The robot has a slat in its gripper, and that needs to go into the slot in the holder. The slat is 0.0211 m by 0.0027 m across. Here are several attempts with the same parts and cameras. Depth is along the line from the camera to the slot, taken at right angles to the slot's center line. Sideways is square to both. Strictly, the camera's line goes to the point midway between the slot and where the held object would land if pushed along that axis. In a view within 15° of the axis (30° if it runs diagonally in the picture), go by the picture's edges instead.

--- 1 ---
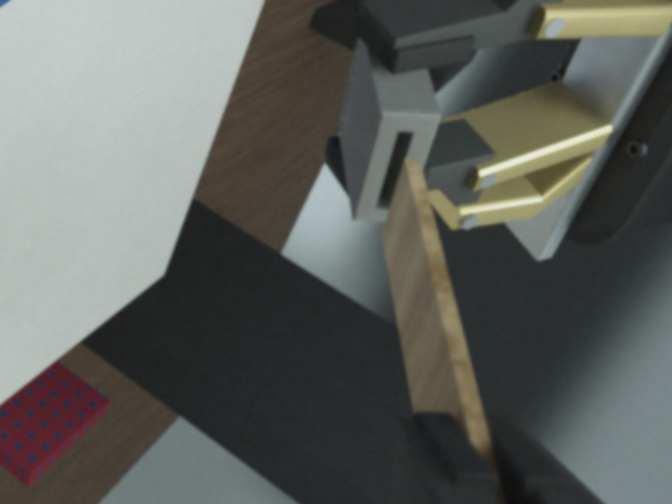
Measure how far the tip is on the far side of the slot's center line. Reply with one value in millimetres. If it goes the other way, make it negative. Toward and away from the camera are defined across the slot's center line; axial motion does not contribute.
0.0
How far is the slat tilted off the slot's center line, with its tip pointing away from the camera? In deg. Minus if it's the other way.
0
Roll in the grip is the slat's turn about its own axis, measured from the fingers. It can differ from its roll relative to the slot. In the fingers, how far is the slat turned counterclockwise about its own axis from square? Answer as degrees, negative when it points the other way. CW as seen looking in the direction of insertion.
0
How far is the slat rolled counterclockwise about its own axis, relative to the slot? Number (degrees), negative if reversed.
0
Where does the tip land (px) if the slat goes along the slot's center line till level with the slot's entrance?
(393, 172)

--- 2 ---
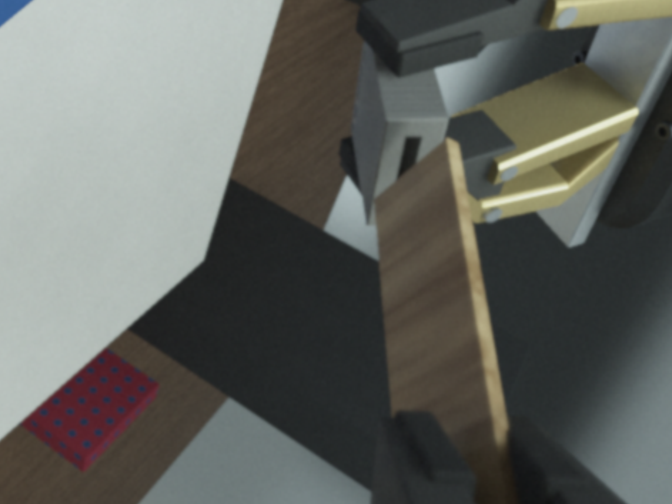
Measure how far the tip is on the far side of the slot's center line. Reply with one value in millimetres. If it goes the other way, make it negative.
-6.2
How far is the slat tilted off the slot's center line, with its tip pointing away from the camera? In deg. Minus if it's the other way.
-5
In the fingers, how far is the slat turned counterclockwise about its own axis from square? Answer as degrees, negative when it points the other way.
-25
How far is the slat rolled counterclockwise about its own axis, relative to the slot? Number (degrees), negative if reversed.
-30
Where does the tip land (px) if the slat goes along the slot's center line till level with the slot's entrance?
(409, 153)

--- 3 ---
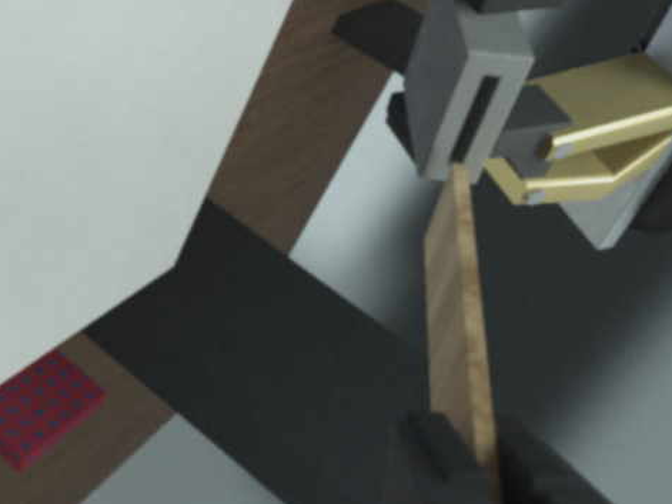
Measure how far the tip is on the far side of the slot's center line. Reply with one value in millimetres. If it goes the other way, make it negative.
+15.1
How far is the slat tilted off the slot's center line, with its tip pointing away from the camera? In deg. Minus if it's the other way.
+2
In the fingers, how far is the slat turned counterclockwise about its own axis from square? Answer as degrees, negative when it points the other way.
0
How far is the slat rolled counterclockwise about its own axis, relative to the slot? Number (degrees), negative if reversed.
+2
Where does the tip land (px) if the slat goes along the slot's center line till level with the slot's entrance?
(442, 189)

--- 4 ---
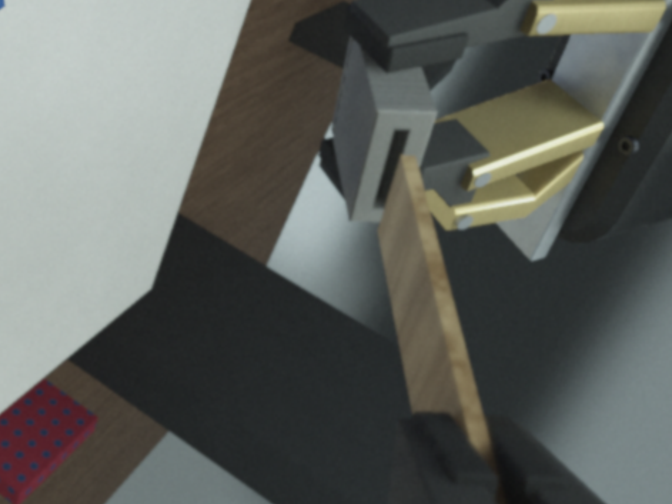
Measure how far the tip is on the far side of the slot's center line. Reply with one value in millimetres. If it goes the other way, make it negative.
+0.1
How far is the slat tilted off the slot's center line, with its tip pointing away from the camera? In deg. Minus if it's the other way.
-2
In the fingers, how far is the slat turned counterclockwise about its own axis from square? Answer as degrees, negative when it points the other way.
0
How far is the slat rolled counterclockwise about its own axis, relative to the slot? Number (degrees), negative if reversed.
0
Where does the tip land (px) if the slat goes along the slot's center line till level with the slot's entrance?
(389, 171)

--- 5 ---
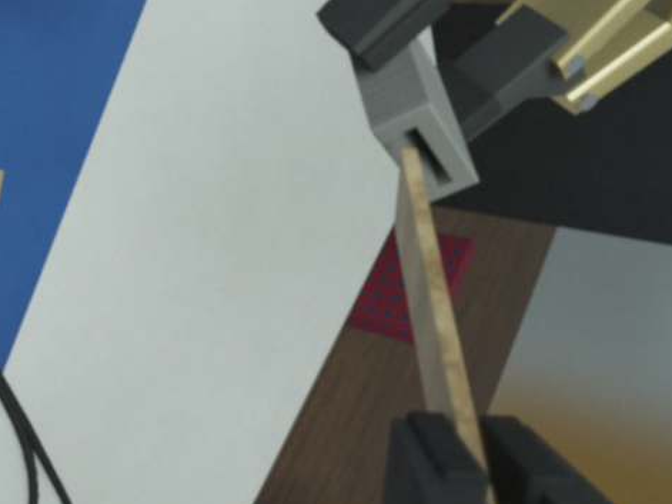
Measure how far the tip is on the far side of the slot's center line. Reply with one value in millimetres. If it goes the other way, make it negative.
+0.7
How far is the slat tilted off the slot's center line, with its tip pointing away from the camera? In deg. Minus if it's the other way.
+8
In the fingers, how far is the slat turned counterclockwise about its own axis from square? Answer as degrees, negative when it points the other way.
+10
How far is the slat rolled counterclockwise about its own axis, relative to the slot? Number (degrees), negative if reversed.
-27
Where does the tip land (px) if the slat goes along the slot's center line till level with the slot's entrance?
(399, 170)

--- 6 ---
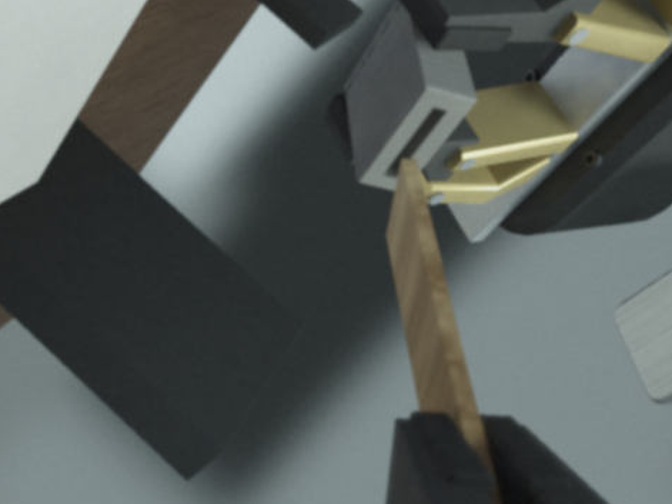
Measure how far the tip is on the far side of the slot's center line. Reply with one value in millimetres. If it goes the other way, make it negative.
-2.8
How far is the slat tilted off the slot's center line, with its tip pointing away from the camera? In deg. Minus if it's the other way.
+5
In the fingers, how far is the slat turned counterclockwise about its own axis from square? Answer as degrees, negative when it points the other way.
+5
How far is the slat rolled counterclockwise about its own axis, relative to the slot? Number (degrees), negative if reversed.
+20
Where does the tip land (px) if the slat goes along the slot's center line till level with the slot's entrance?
(390, 140)

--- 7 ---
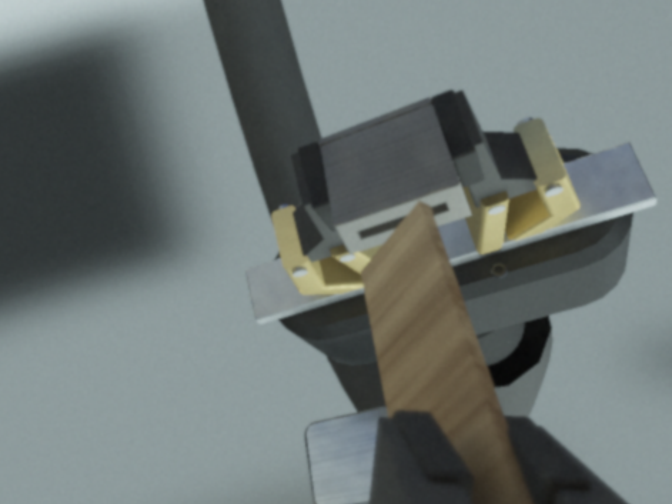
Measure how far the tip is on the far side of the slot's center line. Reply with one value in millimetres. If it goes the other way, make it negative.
-13.8
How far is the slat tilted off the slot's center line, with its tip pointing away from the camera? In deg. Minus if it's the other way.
+11
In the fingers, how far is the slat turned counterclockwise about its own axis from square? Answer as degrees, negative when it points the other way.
-24
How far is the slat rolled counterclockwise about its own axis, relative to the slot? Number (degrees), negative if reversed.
+36
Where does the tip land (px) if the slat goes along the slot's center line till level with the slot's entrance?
(380, 183)

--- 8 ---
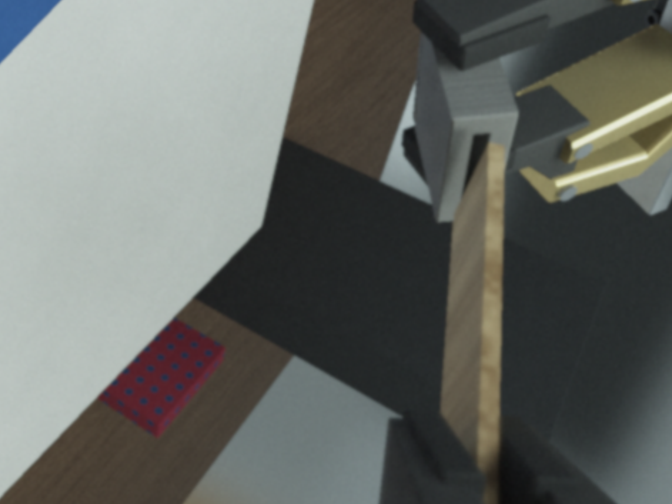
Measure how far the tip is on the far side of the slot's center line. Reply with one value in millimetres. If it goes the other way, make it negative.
-1.9
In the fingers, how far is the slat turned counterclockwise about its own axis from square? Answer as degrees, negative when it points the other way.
0
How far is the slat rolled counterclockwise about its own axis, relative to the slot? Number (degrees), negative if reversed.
-10
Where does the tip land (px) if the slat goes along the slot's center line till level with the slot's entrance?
(473, 166)
